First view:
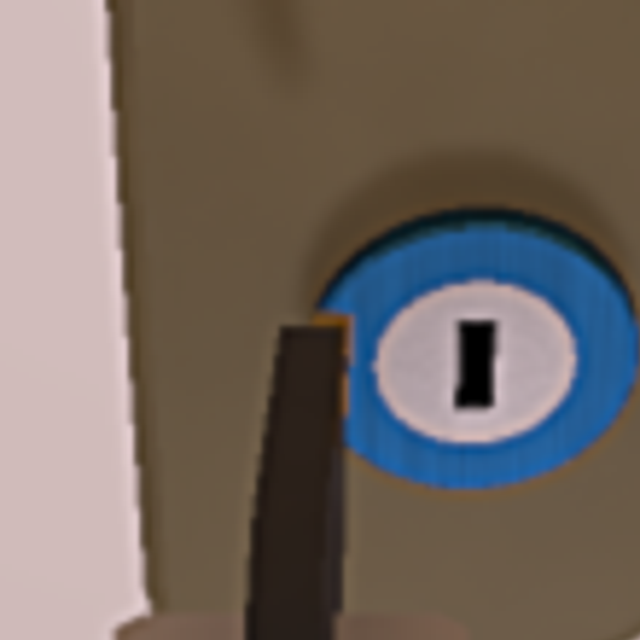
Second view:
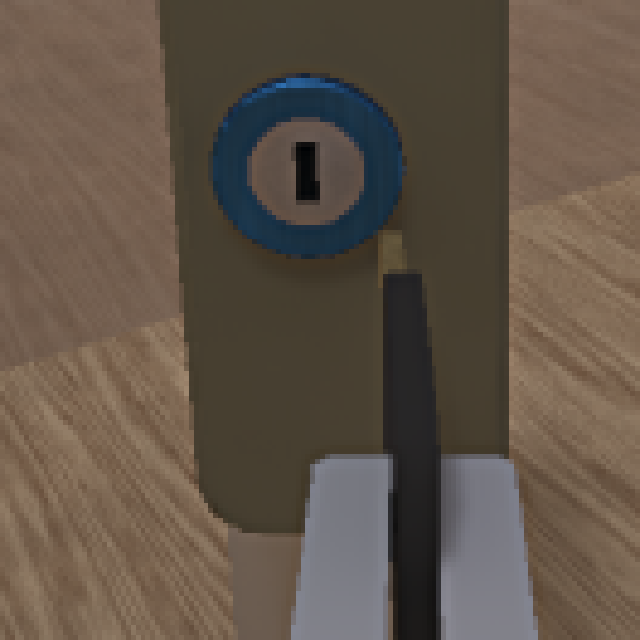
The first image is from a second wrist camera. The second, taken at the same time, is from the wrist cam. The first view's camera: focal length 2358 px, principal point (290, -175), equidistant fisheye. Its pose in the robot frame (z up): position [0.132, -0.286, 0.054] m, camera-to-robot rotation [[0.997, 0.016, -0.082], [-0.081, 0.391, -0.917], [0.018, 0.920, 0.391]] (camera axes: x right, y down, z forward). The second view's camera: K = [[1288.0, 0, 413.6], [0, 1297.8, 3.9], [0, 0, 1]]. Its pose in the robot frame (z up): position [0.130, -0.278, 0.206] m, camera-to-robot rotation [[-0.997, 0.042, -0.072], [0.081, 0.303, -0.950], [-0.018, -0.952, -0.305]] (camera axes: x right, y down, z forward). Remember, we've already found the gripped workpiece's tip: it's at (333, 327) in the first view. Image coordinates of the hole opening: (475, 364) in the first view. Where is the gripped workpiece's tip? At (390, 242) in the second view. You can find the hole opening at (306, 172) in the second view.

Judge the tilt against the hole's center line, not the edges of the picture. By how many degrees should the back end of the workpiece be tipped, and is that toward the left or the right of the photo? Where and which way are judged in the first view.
3°, toward the right.
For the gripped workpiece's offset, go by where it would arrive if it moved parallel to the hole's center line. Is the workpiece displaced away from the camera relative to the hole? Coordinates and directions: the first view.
No
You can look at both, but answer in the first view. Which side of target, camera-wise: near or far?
Near.
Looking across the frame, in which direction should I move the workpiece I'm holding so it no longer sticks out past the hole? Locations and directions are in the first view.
To the right.
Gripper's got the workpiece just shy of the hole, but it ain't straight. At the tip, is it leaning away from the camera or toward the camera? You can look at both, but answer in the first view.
Away
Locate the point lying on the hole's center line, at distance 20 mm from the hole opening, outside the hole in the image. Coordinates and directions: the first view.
(498, 564)
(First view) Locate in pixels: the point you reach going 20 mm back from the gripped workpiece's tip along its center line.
(315, 502)
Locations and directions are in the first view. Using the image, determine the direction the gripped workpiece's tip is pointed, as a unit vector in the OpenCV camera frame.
[0.07, -0.28, 0.96]
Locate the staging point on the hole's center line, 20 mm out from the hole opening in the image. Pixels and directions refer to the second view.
(290, 262)
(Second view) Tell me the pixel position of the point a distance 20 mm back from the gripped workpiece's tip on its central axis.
(400, 363)
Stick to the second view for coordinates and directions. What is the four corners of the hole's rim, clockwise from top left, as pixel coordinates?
(293, 142), (317, 142), (319, 202), (296, 202)
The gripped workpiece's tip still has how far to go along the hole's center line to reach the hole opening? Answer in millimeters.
4.5 mm
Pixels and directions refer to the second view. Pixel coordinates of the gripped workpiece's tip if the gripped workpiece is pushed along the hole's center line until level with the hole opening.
(390, 223)
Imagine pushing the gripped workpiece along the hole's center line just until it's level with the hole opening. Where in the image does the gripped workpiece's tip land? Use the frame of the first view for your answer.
(332, 286)
